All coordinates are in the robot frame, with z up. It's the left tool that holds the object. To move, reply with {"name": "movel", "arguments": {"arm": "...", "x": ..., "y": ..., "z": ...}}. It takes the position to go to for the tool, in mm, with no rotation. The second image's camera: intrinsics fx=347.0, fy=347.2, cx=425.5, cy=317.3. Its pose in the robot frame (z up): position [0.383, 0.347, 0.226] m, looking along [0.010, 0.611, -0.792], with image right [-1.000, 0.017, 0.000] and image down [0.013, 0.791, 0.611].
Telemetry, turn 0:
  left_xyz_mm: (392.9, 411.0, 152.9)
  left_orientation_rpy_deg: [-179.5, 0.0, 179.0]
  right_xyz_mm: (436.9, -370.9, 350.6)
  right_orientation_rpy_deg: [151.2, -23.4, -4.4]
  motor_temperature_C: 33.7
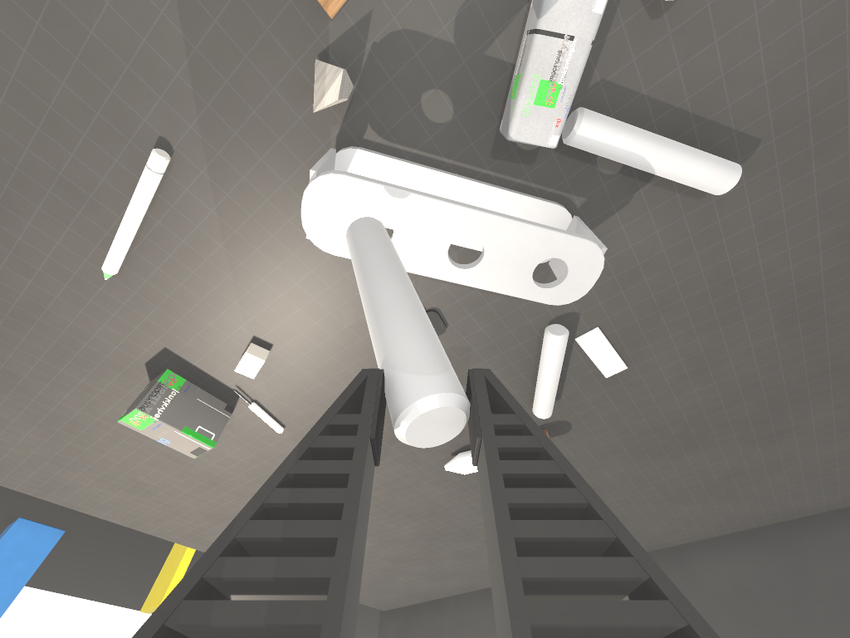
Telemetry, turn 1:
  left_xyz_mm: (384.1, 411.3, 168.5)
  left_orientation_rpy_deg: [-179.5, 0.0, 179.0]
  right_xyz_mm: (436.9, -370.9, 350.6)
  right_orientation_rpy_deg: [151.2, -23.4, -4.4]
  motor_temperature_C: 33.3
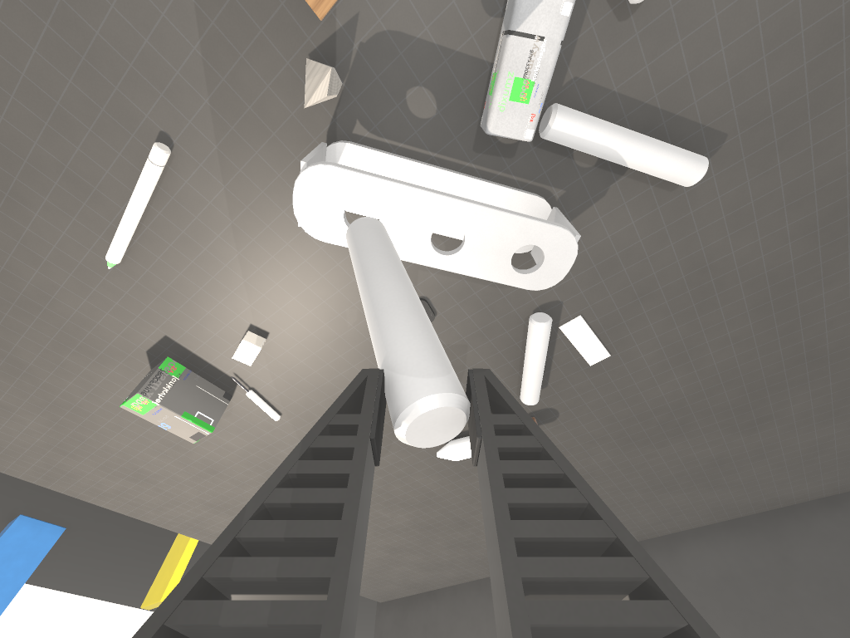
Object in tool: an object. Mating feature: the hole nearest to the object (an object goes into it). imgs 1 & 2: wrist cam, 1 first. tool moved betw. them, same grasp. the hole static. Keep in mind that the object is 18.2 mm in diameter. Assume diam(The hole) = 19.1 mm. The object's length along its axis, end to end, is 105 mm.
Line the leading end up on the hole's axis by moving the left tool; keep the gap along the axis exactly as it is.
{"name": "movel", "arguments": {"arm": "left", "x": 392.0, "y": 417.1, "z": 168.5}}
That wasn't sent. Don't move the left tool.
{"name": "movel", "arguments": {"arm": "left", "x": 384.1, "y": 411.3, "z": 168.5}}
